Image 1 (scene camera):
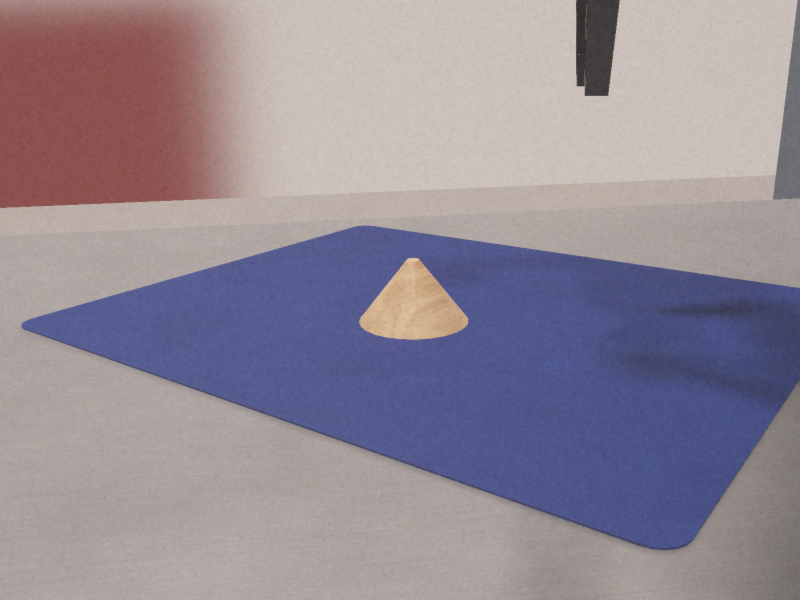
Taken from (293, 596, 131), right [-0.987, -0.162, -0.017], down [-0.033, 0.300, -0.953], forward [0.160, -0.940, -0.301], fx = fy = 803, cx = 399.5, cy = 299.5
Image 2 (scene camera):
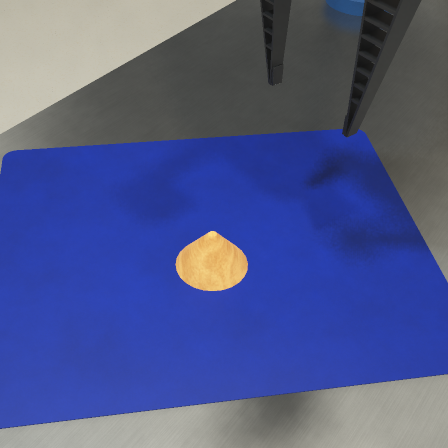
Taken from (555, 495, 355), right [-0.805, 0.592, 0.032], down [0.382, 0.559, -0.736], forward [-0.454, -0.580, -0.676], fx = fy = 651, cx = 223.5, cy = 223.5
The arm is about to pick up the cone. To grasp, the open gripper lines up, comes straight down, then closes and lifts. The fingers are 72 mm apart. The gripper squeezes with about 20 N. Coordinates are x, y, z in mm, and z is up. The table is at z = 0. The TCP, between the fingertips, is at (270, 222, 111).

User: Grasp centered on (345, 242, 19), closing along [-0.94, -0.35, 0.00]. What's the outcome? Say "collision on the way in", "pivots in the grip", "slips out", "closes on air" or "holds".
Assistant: closes on air
